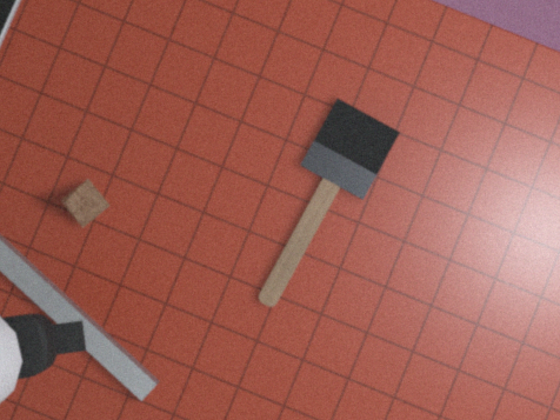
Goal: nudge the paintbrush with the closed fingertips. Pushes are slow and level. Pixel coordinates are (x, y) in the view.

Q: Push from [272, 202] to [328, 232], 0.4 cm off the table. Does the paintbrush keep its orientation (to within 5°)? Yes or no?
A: No
